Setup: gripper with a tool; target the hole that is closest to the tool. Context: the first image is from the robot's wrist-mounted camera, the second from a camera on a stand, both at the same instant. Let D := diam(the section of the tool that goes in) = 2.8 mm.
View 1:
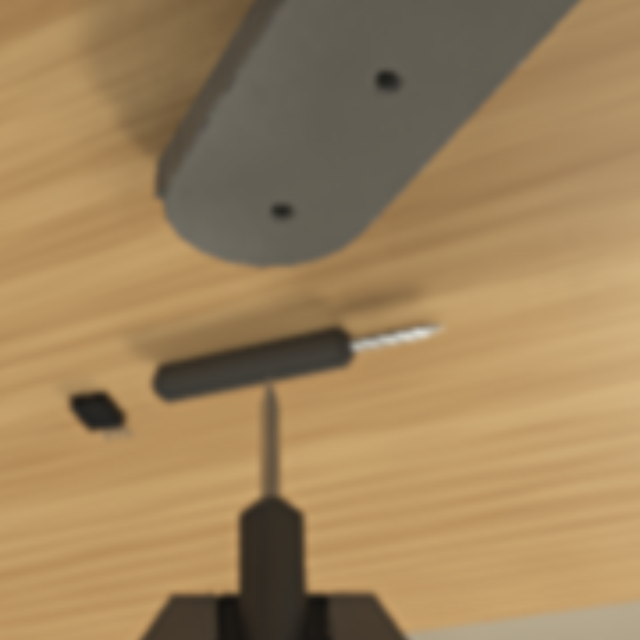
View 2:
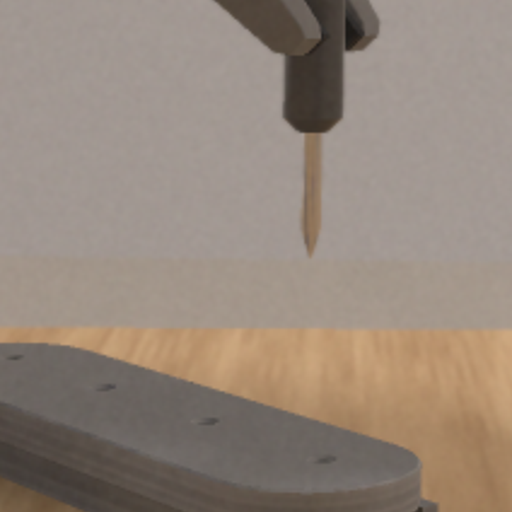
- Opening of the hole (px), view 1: [281, 212]
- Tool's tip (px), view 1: [269, 378]
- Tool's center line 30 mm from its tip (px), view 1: [272, 592]
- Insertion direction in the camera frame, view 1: [0.00, -0.88, 0.47]
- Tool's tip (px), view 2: [310, 258]
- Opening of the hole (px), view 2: [322, 459]
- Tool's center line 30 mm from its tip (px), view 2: [314, 49]
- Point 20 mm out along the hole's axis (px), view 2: [327, 321]
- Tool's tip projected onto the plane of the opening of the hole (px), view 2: [302, 460]
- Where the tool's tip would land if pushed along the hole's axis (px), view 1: [267, 204]

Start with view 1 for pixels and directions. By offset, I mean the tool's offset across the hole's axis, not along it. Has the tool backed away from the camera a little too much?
No

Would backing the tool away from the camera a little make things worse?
No

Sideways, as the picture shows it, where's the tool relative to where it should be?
Too far left

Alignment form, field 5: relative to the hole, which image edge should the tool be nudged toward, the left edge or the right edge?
Right edge

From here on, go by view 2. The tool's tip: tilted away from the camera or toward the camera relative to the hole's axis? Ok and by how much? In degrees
Toward, 1°

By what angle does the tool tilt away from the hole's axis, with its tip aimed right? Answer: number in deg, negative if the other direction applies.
1

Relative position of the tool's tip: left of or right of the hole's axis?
Left
